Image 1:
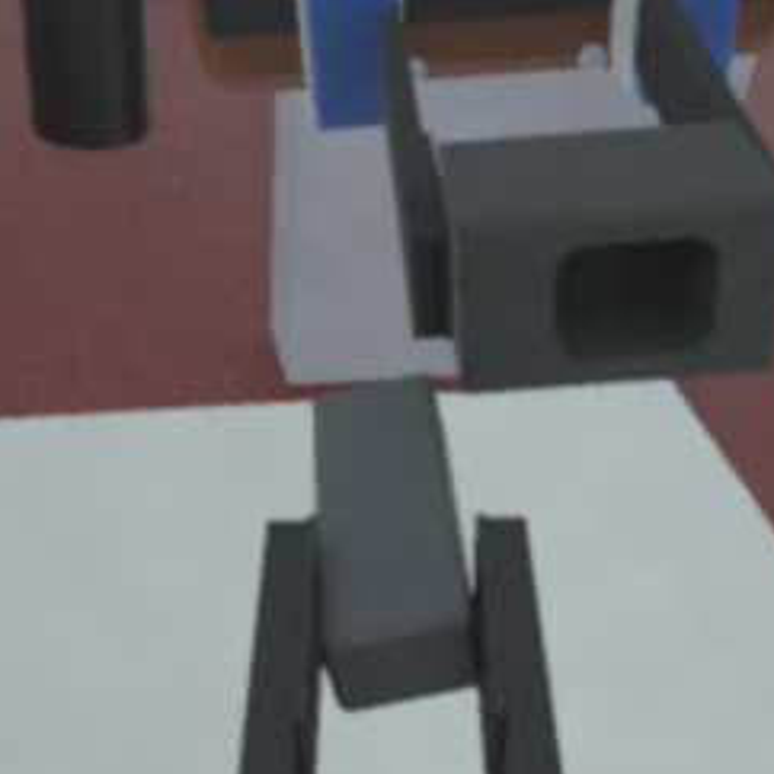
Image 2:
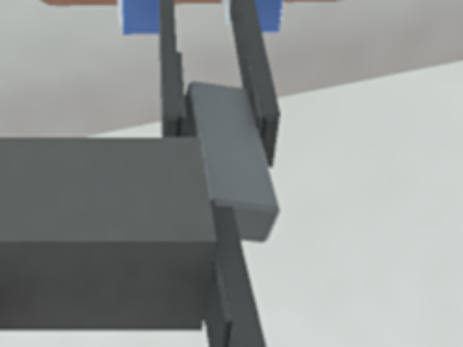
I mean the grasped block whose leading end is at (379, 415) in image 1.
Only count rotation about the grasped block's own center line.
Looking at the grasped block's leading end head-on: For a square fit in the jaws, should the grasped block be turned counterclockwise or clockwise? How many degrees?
Counterclockwise, 12°
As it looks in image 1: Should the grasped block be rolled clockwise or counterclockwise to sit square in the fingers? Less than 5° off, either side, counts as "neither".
Clockwise
